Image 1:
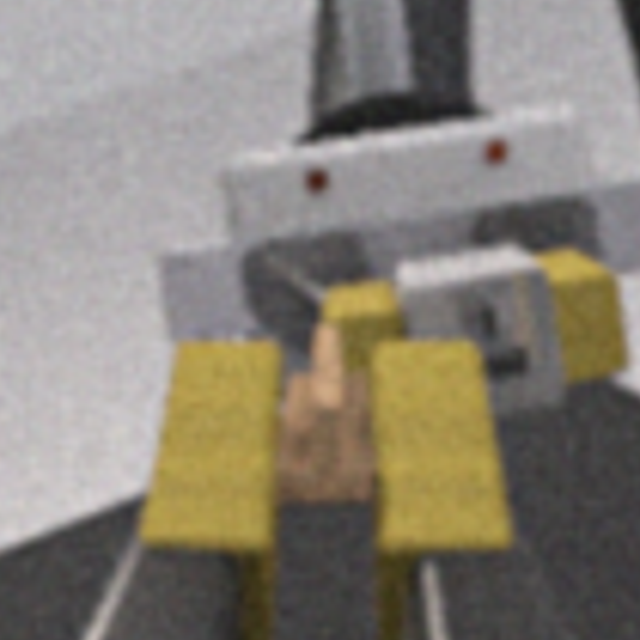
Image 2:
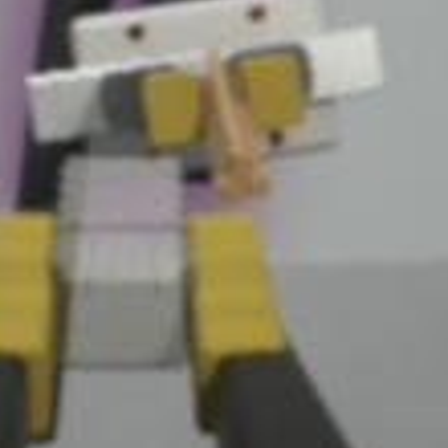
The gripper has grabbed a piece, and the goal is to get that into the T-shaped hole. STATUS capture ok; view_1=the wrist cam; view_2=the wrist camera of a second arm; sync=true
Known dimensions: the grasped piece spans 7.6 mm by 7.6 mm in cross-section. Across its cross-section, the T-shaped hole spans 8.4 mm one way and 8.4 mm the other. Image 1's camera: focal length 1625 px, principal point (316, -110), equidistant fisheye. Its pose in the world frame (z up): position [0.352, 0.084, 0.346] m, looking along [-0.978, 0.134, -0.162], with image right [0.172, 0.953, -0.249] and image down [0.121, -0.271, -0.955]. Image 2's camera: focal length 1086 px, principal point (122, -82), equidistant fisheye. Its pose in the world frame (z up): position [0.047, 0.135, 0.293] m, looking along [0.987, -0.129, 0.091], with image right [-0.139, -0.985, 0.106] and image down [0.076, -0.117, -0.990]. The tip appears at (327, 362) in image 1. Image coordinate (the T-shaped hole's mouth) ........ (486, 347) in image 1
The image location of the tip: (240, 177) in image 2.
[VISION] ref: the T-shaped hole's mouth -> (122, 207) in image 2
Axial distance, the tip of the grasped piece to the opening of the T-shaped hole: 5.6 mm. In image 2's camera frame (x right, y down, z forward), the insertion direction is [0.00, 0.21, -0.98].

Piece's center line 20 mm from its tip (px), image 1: (327, 394)
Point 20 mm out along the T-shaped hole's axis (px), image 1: (506, 376)
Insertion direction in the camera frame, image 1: [0.01, 0.14, 0.99]
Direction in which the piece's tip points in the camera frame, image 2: [0.00, 0.21, -0.98]
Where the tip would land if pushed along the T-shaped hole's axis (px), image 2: (244, 194)
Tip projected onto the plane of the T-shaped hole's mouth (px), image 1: (327, 355)
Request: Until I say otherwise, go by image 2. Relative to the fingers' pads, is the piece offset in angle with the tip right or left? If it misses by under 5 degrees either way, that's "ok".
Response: ok
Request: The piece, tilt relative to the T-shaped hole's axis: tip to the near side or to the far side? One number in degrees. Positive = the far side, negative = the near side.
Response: 0
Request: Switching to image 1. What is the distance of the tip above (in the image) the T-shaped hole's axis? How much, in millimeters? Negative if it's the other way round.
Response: -0.6
